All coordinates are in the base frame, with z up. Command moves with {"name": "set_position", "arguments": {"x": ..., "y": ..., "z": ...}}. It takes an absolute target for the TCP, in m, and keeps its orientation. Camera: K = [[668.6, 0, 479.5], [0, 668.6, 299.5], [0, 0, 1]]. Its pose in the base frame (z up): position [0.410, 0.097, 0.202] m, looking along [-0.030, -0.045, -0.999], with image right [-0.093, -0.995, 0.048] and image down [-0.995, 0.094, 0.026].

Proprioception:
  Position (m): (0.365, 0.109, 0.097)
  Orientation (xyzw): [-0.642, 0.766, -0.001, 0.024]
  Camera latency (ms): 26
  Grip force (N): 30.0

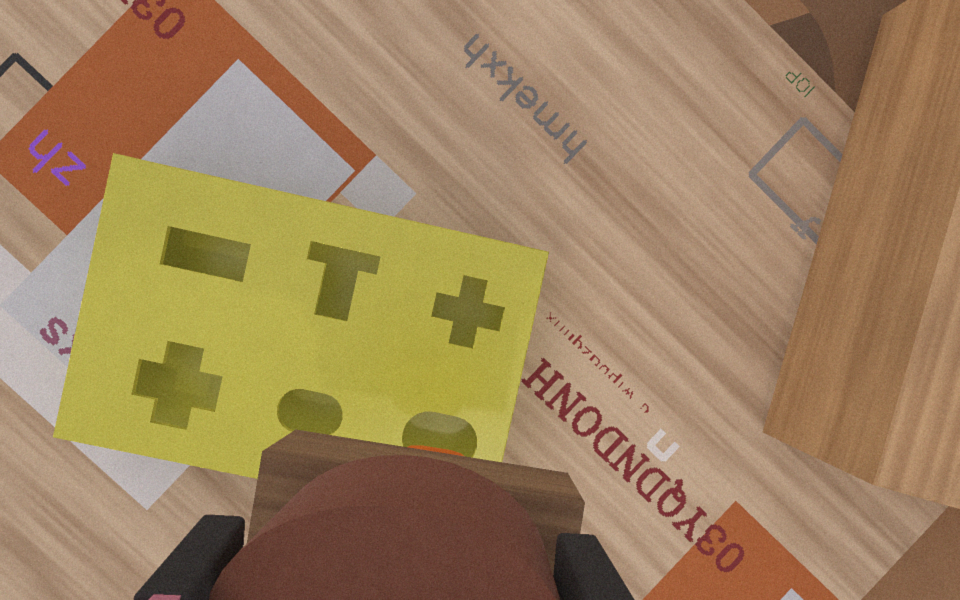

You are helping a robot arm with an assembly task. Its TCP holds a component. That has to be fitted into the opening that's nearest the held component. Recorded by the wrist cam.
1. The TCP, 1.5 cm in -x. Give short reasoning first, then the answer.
Now at (0.365, 0.109, 0.097)
Move by (-0.015, 0.000, 0.000)
x: 0.365 - 0.015 = 0.350
y: 0.109 + 0.000 = 0.109
z: 0.097 + 0.000 = 0.097
=> {"name": "set_position", "arguments": {"x": 0.350, "y": 0.109, "z": 0.097}}

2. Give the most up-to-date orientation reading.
[-0.642, 0.766, -0.001, 0.024]
